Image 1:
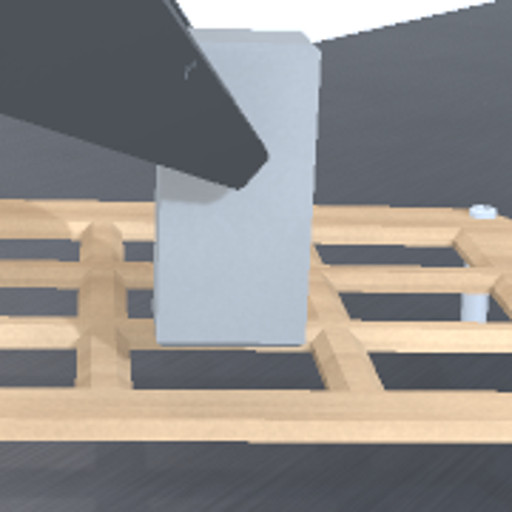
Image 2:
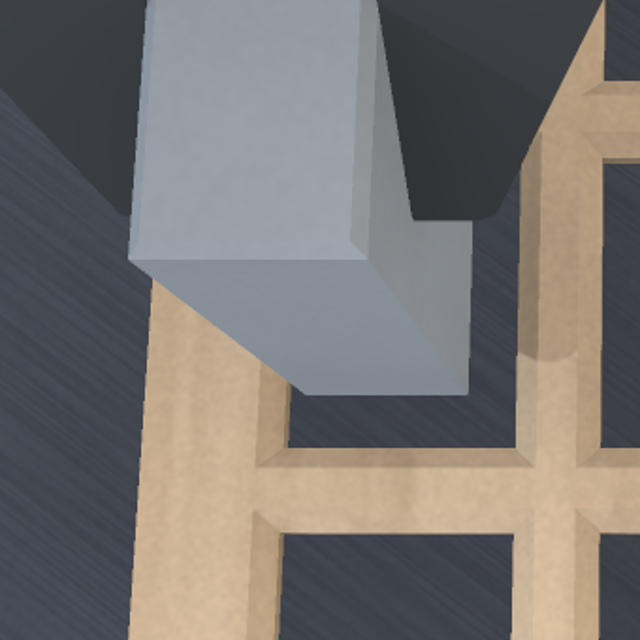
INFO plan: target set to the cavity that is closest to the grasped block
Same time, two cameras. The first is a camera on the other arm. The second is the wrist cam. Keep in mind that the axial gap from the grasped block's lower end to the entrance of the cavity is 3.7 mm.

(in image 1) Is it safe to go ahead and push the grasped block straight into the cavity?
Yes. It's lined up and straight, so guide it straight in.
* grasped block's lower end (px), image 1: [226, 331]
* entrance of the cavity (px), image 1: [227, 356]
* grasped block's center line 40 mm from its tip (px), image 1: [237, 47]
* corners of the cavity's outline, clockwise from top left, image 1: [129, 330], [312, 332], [333, 384], [132, 383]
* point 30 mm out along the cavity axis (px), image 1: [236, 148]
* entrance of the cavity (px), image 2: [401, 296]
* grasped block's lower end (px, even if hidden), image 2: [393, 282]
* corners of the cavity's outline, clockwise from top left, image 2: [293, 152], [519, 152], [513, 445], [279, 445]
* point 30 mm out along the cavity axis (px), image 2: [318, 183]
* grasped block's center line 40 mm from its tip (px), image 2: [261, 99]
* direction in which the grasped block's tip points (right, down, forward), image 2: [0.00, 0.18, 0.98]
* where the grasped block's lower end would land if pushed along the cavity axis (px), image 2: [401, 293]
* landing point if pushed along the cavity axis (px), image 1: [225, 356]
